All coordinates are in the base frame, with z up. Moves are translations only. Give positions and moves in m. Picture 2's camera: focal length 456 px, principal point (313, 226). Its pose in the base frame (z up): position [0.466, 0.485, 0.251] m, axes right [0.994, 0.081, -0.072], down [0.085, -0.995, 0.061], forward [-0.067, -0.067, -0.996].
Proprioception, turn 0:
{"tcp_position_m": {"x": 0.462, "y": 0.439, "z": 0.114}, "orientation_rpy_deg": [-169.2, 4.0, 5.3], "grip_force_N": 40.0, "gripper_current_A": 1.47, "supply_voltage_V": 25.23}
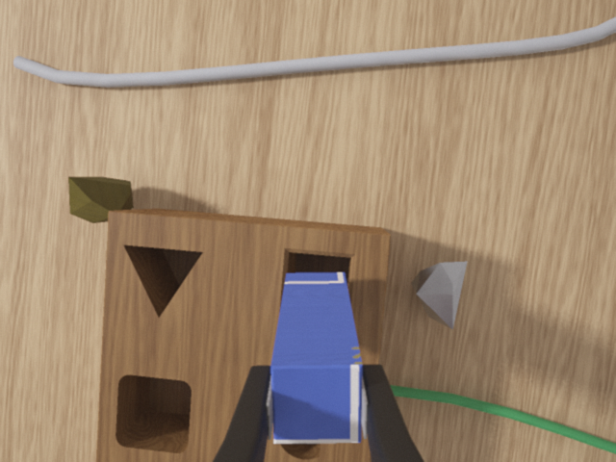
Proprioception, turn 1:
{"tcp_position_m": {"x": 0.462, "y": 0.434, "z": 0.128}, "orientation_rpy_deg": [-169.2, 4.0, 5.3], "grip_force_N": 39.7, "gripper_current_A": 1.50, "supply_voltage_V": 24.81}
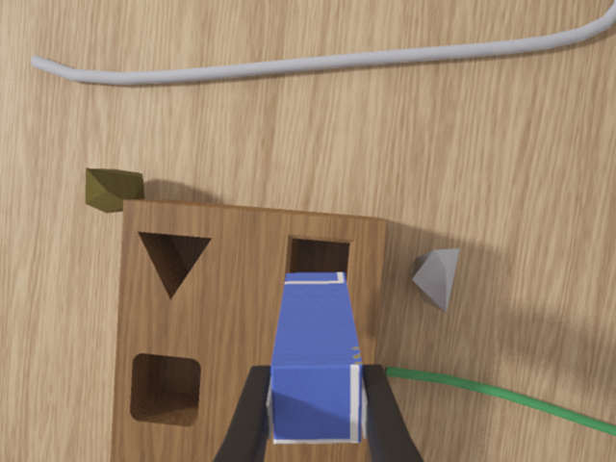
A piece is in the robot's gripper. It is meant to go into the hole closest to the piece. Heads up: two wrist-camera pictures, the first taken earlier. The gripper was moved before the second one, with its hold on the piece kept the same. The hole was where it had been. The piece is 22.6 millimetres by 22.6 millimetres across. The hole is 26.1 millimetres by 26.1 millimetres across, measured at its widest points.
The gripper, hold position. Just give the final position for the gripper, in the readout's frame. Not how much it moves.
{"x": 0.462, "y": 0.434, "z": 0.128}
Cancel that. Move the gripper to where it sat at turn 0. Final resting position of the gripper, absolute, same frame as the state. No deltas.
{"x": 0.462, "y": 0.439, "z": 0.114}
